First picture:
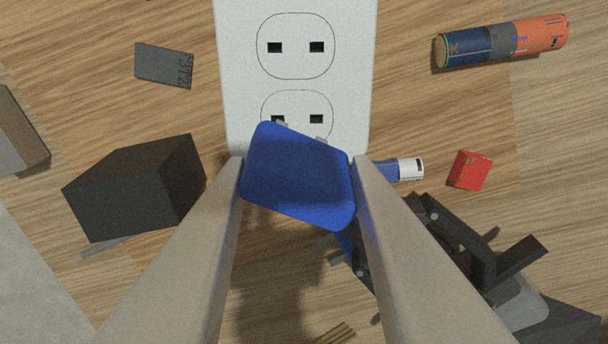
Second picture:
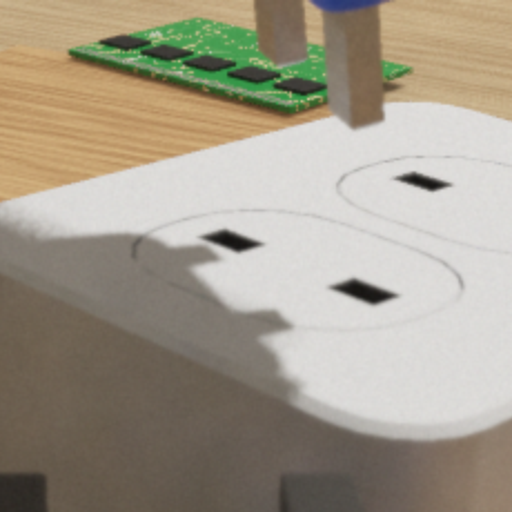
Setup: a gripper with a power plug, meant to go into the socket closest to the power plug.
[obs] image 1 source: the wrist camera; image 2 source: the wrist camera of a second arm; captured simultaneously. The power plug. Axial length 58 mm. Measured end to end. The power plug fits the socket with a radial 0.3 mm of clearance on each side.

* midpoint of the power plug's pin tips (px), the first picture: (301, 132)
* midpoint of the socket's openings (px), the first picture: (297, 119)
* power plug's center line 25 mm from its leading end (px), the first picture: (300, 158)
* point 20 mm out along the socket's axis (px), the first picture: (297, 129)
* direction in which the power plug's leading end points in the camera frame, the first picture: [0.01, -0.57, 0.82]
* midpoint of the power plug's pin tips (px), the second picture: (318, 87)
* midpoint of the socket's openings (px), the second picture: (295, 265)
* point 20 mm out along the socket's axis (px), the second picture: (308, 103)
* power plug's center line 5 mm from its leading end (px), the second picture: (315, 45)
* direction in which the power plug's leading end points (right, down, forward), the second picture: [0.12, 0.79, 0.60]
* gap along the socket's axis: 0.022 m
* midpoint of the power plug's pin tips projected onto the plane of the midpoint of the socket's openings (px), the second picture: (303, 271)
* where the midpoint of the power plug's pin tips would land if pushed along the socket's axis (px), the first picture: (300, 120)
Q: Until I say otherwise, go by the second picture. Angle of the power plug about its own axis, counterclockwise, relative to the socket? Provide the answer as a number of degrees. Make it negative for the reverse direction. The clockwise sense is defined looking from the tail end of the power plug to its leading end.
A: -26
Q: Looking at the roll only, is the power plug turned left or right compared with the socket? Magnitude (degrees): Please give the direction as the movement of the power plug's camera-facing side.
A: 26 deg left
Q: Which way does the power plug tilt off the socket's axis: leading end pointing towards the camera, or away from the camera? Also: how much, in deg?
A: 7 deg away
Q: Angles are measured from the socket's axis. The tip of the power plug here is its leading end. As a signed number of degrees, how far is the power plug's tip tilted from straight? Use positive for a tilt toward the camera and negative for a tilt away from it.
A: -7°
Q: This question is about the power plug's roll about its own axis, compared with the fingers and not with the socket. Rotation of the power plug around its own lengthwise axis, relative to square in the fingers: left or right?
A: left
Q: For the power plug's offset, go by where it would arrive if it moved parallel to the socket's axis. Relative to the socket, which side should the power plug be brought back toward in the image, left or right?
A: Left
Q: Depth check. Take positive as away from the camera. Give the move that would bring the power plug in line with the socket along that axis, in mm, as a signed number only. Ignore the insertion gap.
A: +2
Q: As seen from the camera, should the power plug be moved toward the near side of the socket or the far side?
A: far
